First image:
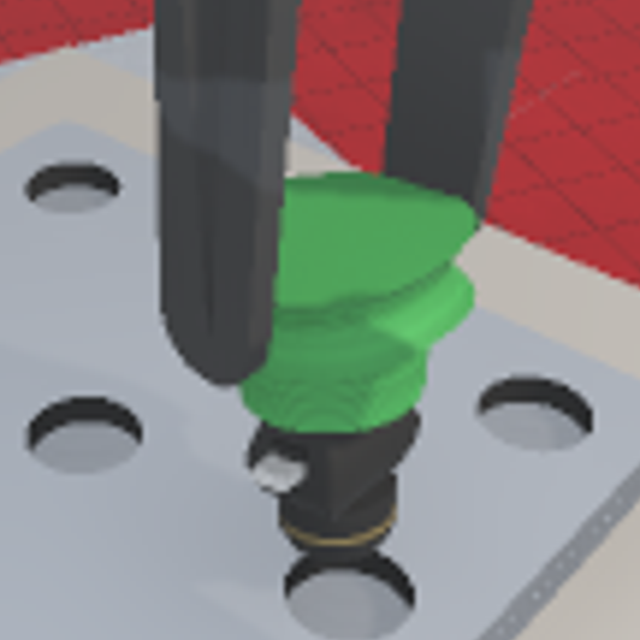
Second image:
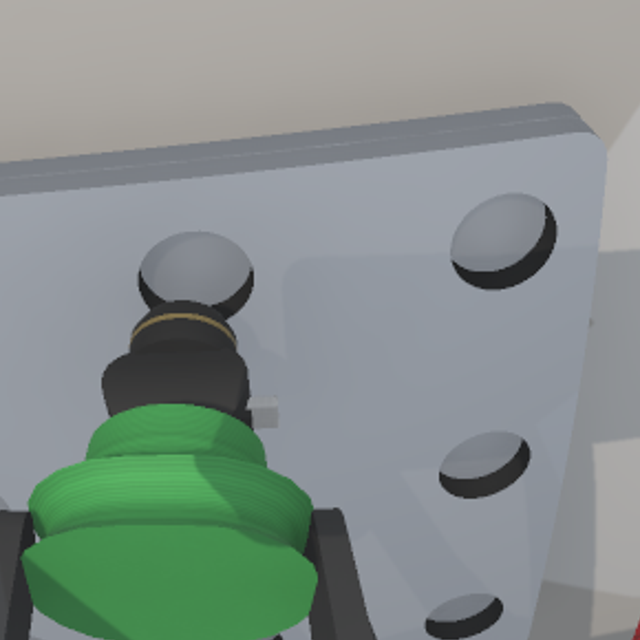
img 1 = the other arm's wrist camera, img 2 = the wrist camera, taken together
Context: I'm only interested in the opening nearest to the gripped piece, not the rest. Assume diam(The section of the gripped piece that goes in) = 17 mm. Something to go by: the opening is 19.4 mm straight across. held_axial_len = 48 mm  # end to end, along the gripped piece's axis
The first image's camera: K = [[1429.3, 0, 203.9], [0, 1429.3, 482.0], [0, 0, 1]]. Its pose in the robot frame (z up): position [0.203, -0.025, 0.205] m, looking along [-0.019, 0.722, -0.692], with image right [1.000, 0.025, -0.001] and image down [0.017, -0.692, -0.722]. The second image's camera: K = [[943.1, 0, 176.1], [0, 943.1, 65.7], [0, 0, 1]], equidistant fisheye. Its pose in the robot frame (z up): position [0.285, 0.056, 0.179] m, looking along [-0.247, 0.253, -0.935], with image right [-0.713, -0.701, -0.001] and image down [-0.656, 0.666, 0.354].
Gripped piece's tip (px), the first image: (337, 533)
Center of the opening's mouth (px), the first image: (348, 592)
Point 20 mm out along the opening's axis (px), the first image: (358, 495)
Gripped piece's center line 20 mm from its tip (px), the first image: (332, 417)
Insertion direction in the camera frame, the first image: [0.00, 0.72, 0.69]
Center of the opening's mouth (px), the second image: (196, 280)
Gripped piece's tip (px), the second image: (184, 330)
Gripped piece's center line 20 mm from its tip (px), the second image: (178, 428)
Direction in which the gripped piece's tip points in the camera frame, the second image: [0.05, -0.51, 0.86]
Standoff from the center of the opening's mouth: 8 mm
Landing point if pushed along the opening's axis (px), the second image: (184, 303)
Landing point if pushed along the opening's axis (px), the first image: (334, 568)
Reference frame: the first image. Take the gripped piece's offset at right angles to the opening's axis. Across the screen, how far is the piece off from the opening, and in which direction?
2 mm to the left
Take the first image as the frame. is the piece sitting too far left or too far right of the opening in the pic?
too far left
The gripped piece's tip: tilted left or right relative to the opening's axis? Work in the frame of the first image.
Right
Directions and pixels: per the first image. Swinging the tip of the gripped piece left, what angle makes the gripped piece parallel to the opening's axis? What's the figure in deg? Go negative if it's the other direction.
6.2
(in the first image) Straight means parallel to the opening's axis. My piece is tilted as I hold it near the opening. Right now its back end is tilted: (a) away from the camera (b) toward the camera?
a
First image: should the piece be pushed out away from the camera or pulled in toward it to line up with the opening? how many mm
pulled in toward the camera, 4 mm
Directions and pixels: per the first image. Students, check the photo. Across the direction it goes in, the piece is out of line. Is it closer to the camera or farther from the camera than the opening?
Farther
